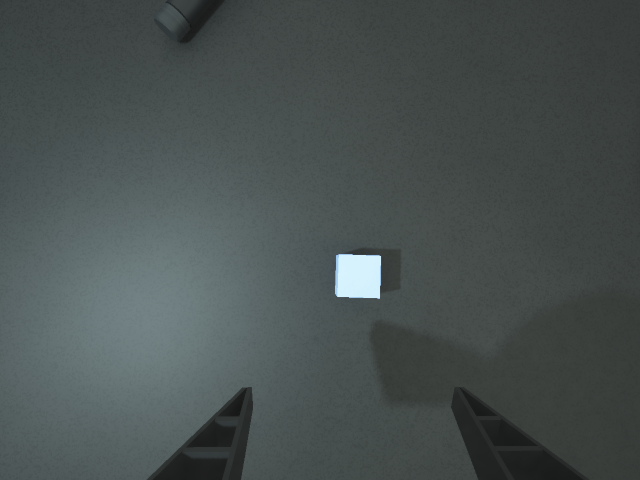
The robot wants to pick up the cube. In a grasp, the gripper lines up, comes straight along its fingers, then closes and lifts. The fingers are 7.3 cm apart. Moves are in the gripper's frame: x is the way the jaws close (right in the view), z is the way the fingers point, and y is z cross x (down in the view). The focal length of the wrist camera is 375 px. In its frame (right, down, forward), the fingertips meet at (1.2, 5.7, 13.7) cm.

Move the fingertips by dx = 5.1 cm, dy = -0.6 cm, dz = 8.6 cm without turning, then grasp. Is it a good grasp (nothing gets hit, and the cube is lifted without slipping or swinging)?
No

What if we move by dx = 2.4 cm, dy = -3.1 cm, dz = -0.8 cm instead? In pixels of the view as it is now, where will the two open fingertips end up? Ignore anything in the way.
(320, 338) and (550, 339)

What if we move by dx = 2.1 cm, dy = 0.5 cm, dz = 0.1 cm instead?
(310, 405) and (504, 404)

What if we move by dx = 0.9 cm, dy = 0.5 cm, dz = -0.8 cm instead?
(274, 426) and (483, 425)

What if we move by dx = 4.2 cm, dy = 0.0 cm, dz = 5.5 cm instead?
(354, 315) and (498, 315)

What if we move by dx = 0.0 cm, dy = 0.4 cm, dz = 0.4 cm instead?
(254, 396) and (447, 396)

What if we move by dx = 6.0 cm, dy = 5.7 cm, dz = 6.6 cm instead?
(378, 388) and (502, 388)
